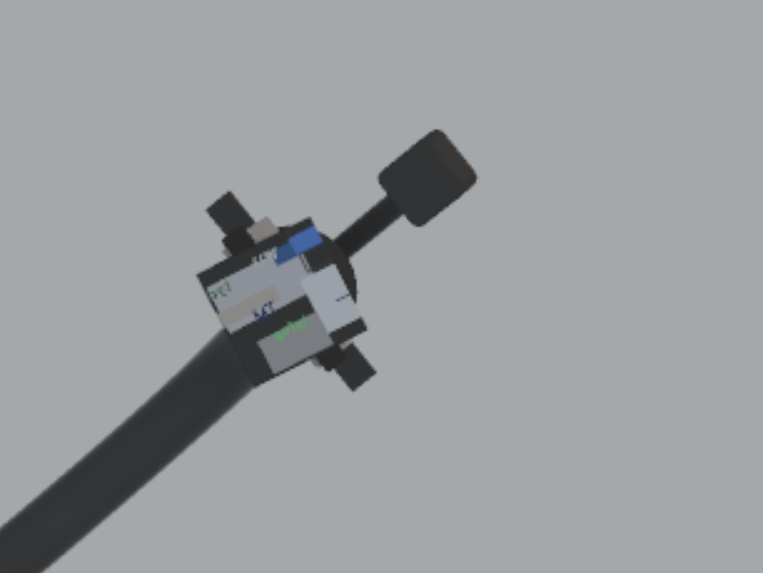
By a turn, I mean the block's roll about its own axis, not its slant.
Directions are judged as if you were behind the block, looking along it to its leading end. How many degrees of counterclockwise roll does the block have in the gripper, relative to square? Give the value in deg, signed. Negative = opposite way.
12
